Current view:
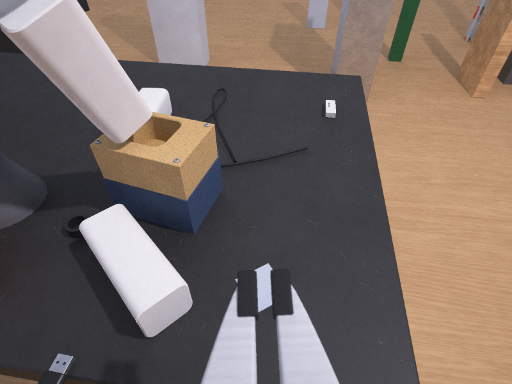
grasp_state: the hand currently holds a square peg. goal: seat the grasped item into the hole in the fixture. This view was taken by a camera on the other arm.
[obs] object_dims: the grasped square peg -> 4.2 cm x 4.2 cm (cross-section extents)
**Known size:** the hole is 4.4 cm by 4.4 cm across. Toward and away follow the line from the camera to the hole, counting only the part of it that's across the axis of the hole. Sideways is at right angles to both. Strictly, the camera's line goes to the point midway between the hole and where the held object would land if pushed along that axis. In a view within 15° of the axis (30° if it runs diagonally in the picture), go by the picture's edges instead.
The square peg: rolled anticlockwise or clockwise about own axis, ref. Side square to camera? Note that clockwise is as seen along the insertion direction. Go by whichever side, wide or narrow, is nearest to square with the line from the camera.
anticlockwise
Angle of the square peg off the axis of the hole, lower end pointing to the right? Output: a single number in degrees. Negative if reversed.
15.8
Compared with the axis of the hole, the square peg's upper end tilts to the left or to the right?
left
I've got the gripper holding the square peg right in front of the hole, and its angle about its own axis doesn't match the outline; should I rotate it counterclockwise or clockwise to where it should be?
Rotate it 23.2° counterclockwise.
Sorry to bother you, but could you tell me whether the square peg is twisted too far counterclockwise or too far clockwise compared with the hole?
Clockwise
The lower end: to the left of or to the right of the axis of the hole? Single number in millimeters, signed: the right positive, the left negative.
-20.5
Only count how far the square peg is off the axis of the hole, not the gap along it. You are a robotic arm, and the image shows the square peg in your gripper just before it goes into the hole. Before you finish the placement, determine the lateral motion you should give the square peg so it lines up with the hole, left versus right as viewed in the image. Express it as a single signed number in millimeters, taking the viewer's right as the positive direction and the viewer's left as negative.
+20.5 mm
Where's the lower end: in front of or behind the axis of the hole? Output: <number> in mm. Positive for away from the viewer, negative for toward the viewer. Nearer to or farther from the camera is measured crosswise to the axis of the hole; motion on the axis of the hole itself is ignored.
-0.3
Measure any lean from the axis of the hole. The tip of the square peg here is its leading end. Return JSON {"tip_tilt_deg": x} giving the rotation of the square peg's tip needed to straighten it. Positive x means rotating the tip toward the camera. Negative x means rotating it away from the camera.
{"tip_tilt_deg": 16.0}
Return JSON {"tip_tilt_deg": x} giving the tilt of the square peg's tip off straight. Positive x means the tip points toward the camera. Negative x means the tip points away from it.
{"tip_tilt_deg": -16.0}
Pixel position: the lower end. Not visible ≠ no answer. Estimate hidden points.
(124, 119)
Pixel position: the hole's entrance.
(151, 129)
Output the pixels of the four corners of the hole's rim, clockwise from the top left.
(117, 137), (144, 113), (184, 122), (159, 147)
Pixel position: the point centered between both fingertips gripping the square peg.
(41, 19)
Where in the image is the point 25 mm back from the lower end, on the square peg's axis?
(108, 99)
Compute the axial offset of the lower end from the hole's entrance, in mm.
16.2
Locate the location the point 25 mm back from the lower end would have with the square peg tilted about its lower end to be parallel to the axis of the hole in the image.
(115, 92)
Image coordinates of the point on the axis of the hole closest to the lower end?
(147, 114)
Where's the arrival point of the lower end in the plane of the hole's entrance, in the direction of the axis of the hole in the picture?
(129, 134)
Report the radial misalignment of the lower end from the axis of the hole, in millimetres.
20.5
